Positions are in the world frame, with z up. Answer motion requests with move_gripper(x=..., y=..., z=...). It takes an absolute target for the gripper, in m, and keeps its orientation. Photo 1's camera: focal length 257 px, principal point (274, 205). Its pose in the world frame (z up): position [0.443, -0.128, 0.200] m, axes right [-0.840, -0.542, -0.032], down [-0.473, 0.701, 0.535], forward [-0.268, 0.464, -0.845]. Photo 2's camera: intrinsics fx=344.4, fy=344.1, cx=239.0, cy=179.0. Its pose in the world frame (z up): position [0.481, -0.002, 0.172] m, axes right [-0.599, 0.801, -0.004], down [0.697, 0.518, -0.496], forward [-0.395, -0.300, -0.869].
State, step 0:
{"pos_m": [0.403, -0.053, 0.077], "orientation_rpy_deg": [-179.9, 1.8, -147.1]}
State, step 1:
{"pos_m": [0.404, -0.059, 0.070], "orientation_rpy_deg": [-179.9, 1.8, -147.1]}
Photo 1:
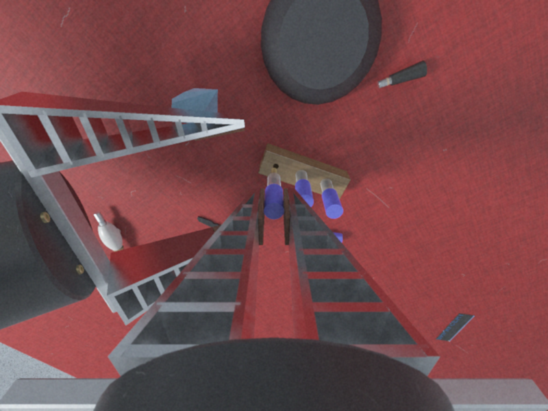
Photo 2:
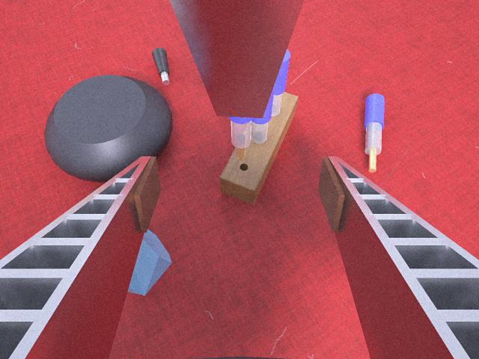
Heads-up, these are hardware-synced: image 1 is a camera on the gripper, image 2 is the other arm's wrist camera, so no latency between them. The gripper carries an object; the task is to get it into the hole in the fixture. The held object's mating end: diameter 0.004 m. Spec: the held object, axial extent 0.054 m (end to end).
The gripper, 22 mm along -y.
move_gripper(x=0.404, y=-0.081, z=0.070)

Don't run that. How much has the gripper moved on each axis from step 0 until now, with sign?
[0.001, -0.006, -0.007]

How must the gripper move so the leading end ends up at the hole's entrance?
move_gripper(x=0.402, y=-0.058, z=0.059)
